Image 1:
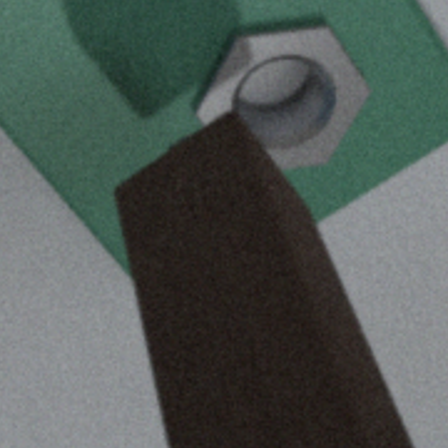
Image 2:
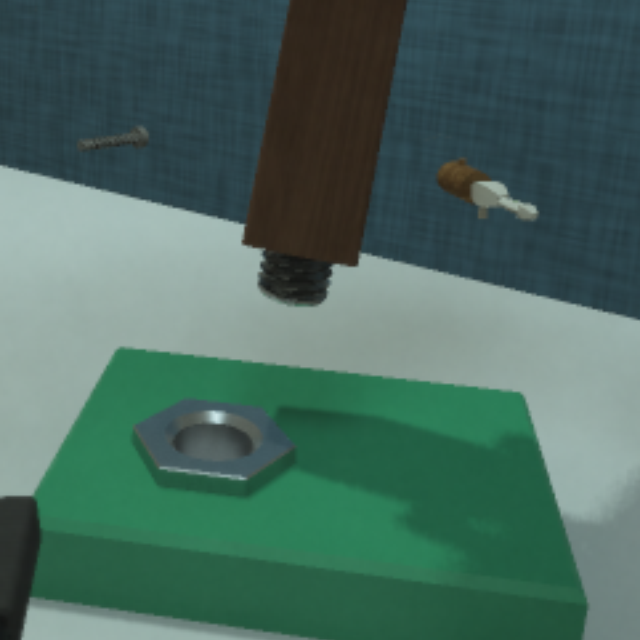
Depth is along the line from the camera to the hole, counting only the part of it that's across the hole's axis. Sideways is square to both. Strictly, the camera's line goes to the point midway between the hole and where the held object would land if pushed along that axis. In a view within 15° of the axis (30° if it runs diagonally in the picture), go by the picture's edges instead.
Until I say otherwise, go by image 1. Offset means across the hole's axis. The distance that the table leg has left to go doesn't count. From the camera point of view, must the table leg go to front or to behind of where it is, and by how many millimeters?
To behind, 10.5 mm
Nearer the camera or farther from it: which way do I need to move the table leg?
Farther from it.
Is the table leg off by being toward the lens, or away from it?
Toward the lens, 10.5 mm.
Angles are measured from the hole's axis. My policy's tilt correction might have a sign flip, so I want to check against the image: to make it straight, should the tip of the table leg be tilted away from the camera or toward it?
The tip should be tilted toward the camera.
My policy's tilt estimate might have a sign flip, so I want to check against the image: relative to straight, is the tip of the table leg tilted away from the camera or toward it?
The tip is tilted away from the camera.
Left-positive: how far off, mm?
18.8 mm
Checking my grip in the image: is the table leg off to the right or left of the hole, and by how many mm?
Left, 18.8 mm
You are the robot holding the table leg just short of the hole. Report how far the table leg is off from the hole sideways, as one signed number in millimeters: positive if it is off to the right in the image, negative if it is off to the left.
-18.8 mm
